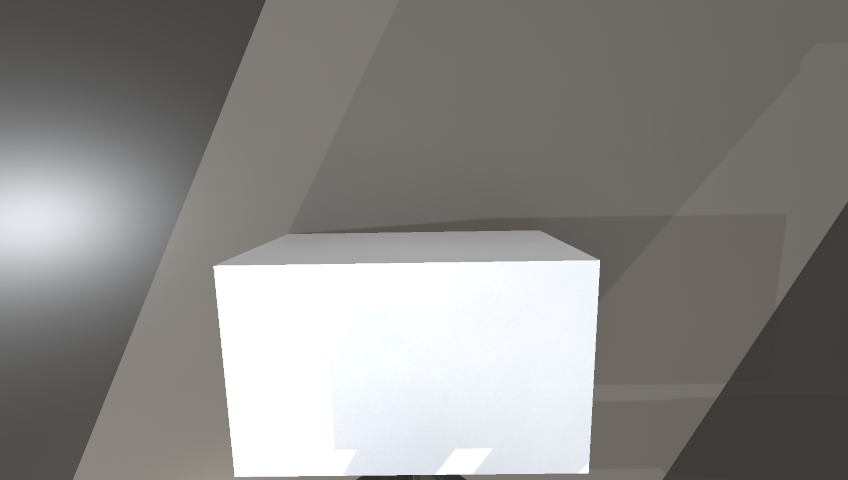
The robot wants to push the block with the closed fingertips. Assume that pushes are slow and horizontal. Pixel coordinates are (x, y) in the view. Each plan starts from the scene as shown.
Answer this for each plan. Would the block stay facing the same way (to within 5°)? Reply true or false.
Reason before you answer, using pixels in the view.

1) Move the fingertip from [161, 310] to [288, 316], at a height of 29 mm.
Center of mass: [412, 333]
Looking along the push, its line passes 4 mm left of the center of mass.
That leaves almost no lever to turn it.
Answer: true

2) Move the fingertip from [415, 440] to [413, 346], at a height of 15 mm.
Center of mass: [412, 333]
The line of the push goes through the center of mass.
That leaves almost no lever to turn it.
Answer: true

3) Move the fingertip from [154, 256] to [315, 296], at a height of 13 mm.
Center of mass: [412, 333]
Looking along the push, its line passes 1 mm right of the center of mass.
That leaves almost no lever to turn it.
Answer: true

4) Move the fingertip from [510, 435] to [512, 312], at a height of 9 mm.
Center of mass: [412, 333]
Looking along the push, its line passes 36 mm right of the center of mass.
Pushing on the right turns it counterclockwise.
Answer: false

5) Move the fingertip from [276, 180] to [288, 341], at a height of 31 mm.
Center of mass: [412, 333]
Looking along the push, its line passes 39 mm right of the center of mass.
Pushing on the right turns it counterclockwise.
Answer: false

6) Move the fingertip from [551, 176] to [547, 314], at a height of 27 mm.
Center of mass: [412, 333]
Looking along the push, its line passes 43 mm left of the center of mass.
Pushing on the left turns it clockwise.
Answer: false
